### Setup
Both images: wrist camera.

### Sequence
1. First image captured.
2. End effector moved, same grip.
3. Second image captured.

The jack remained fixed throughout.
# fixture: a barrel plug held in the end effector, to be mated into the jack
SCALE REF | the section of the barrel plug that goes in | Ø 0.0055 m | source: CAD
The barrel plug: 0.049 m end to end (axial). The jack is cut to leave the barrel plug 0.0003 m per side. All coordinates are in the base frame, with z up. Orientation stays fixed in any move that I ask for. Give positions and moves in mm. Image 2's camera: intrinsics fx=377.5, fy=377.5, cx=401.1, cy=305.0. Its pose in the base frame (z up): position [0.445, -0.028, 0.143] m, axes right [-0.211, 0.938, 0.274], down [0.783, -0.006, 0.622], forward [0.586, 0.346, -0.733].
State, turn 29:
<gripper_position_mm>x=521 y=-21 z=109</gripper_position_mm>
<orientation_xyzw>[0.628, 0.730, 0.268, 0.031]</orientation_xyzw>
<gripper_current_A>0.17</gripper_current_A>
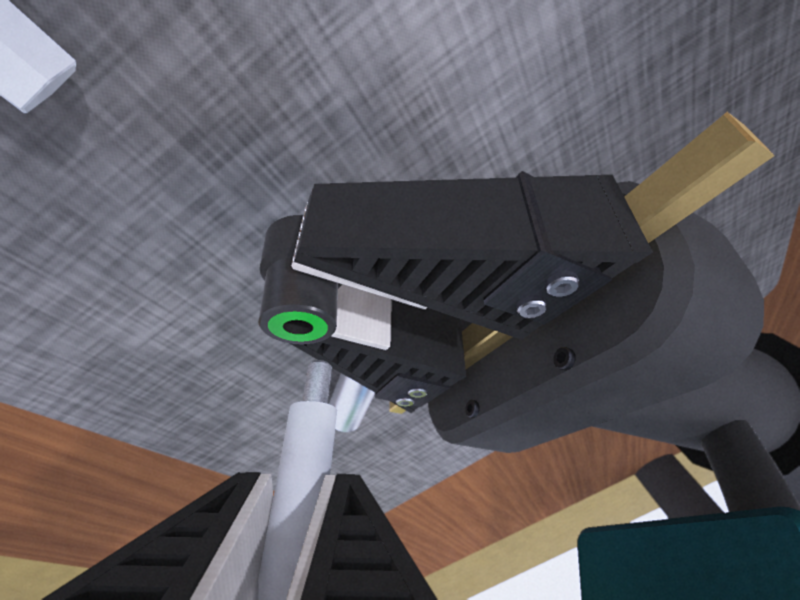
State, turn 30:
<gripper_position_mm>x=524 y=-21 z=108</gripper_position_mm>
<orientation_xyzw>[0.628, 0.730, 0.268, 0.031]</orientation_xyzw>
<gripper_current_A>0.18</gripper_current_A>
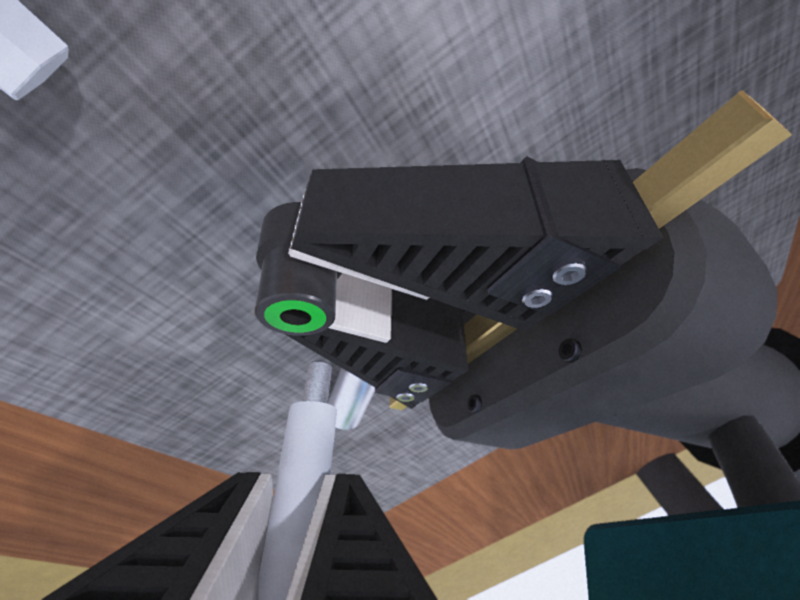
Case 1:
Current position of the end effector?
x=524 y=-21 z=108
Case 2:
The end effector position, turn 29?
x=521 y=-21 z=109
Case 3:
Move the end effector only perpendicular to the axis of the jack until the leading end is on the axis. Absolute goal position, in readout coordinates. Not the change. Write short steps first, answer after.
Now at x=524 y=-21 z=108
Move by x=-18 y=-7 z=5
x: 524 - 18 = 506
y: -21 - 7 = -28
z: 108 + 5 = 113
=> x=506 y=-28 z=113
